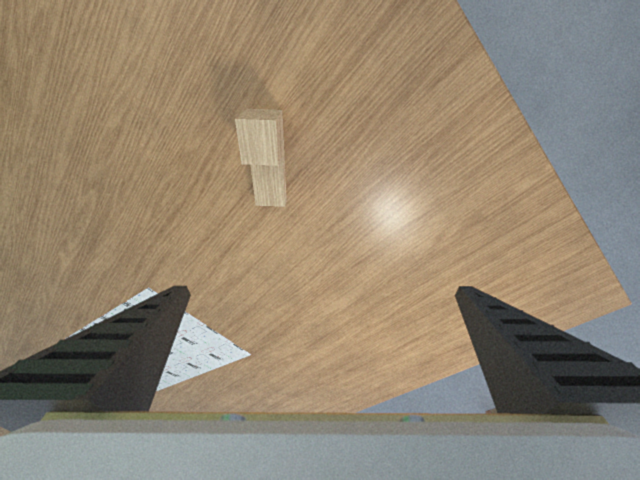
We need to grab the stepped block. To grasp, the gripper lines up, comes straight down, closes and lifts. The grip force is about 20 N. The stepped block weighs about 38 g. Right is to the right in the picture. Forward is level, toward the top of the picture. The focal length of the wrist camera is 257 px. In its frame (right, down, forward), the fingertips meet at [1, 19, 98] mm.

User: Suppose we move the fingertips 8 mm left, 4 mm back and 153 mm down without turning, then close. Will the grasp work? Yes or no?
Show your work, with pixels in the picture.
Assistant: Open fingertips: [254, 159] and [372, 159]
Their height above the table: 26 mm
Way in: a finger hits the stepped block at [250, 162].
Answer: No

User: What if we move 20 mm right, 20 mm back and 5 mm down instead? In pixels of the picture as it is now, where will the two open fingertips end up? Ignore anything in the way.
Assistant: [251, 312] and [481, 313]

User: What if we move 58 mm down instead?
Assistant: [231, 212] and [413, 212]

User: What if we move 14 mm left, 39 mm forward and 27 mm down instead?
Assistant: [149, 165] and [420, 165]

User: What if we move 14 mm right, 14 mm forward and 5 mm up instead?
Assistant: [212, 273] and [518, 273]
